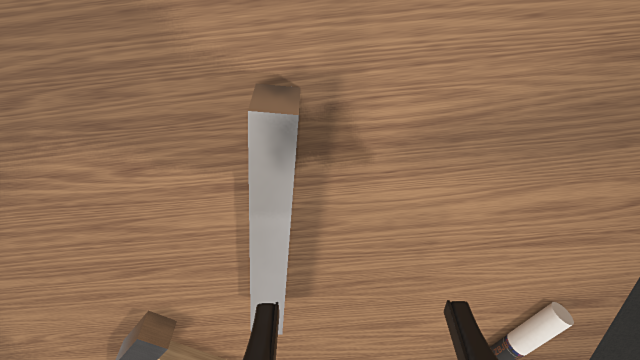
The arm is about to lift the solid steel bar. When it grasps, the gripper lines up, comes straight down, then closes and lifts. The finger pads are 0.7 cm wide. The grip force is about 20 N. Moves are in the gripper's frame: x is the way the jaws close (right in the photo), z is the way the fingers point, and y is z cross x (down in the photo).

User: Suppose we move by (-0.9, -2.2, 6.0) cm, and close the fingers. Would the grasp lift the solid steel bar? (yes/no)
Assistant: no

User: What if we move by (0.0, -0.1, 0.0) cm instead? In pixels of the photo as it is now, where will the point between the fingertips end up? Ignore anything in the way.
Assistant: (362, 305)

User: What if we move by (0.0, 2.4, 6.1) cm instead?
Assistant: (347, 231)
